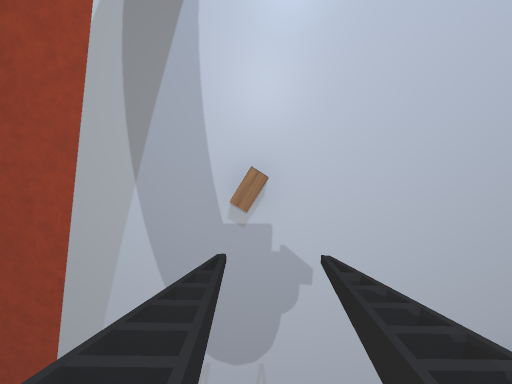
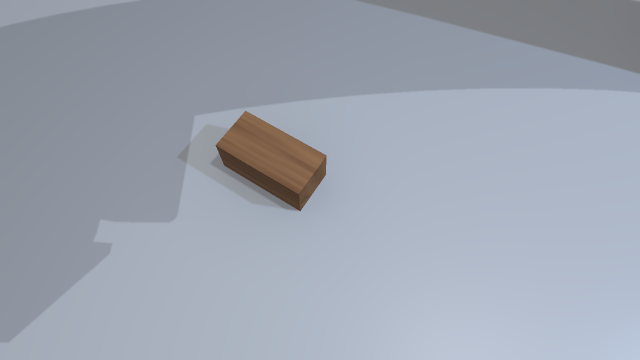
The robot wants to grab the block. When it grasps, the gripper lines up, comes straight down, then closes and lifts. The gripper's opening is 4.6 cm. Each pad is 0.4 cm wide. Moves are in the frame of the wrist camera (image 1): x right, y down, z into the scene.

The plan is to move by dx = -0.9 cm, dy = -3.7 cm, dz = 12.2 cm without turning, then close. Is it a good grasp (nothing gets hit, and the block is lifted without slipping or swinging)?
Yes.

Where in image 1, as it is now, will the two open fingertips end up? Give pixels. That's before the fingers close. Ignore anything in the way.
(233, 186) and (277, 187)
